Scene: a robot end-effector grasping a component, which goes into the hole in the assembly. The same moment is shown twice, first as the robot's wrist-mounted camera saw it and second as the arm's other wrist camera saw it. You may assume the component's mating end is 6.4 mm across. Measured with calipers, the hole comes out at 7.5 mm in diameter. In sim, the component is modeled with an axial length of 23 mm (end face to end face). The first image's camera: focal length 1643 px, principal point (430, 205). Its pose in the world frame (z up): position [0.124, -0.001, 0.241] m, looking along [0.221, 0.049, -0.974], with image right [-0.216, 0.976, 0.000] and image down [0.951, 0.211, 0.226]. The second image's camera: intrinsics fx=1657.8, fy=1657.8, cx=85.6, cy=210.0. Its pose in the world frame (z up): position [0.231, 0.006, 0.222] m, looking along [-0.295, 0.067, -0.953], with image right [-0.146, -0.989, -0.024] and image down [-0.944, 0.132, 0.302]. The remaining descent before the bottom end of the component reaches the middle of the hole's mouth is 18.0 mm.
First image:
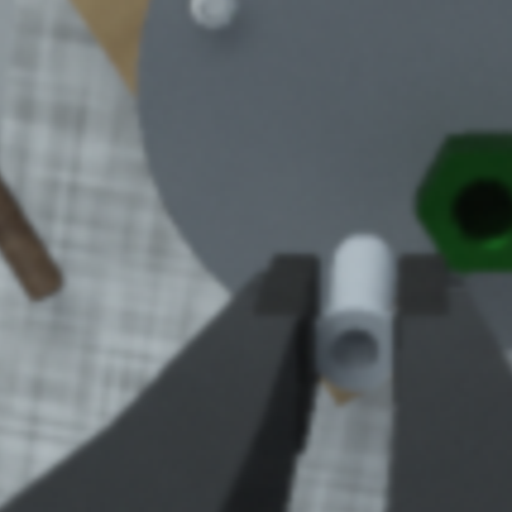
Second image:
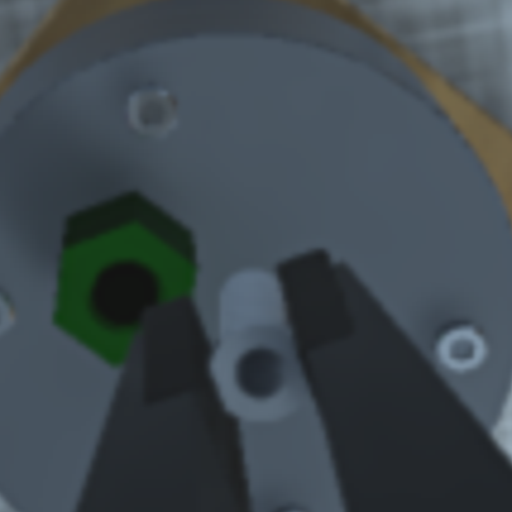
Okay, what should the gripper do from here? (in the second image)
Swing the component's back end 6° away from the viewer, pivoting on its leading end. Move the component 13 mm to the left and 5 mm away from the viewer. Then slide it straight in.
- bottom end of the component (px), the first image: (363, 263)
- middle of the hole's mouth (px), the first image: (486, 213)
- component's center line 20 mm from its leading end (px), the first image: (357, 336)
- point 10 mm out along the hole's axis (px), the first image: (489, 233)
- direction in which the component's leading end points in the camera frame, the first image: [-0.01, -0.33, 0.95]
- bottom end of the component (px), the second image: (252, 301)
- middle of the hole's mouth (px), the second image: (124, 296)
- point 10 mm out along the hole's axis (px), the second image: (124, 329)
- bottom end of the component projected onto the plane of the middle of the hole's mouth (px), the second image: (240, 242)
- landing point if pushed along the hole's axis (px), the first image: (369, 224)
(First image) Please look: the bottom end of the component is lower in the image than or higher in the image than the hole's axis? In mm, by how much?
lower, 1 mm
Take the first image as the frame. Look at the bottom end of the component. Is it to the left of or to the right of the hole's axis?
left
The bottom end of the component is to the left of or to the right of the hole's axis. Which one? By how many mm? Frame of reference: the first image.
left, 14 mm
